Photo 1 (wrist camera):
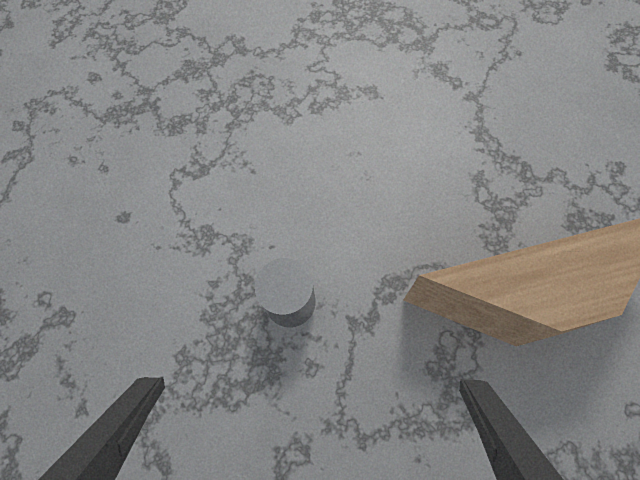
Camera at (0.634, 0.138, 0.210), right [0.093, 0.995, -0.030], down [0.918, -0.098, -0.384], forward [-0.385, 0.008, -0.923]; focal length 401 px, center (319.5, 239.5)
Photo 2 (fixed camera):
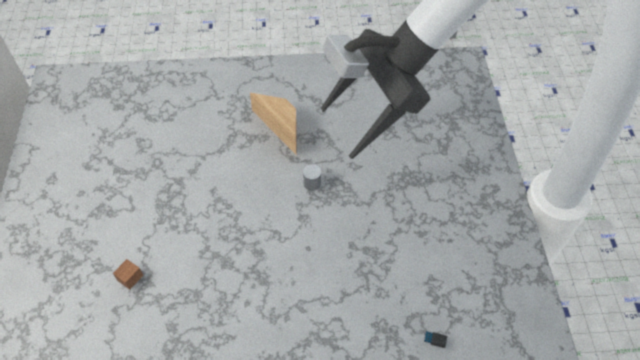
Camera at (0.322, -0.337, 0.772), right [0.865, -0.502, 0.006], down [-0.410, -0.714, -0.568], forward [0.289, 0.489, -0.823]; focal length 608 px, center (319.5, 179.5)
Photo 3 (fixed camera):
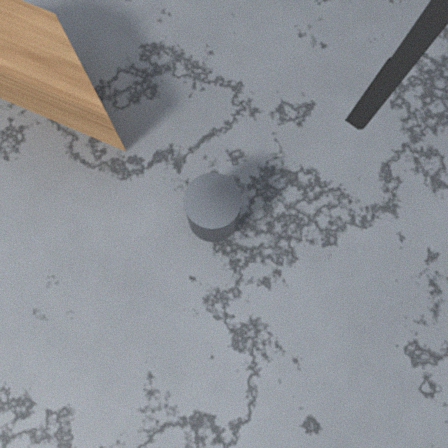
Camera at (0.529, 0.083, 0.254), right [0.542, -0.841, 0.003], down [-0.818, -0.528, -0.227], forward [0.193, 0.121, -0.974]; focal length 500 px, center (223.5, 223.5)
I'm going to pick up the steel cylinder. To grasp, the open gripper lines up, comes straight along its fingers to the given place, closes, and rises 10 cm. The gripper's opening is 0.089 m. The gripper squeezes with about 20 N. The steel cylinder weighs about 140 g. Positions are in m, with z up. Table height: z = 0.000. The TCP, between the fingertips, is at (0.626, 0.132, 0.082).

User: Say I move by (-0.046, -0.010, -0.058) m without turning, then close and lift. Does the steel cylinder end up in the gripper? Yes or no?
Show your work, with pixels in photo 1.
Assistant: Open fingertips: (195, 290) and (380, 290)
Their height above the table: 0.024 m
Way in: clear.
The fingers overlap it by 0.012 m from their tips.
Width at the pads: 0.026 m
Once gripped, the pads press on it head-on.
Weight: about 140 g
Center of mass: (287, 294)
The pads can hold that.
Answer: Yes

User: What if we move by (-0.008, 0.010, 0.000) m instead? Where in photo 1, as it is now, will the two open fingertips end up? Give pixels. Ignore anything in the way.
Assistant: (198, 350) and (486, 352)

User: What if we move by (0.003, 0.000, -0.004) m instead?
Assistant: (168, 392) and (458, 395)

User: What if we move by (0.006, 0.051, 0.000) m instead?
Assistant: (334, 384) and (637, 387)

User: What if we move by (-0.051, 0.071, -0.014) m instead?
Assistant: (367, 227) and (603, 226)

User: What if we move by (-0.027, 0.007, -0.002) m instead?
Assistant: (193, 294) and (460, 294)

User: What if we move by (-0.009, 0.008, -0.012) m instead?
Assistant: (203, 354) and (467, 355)
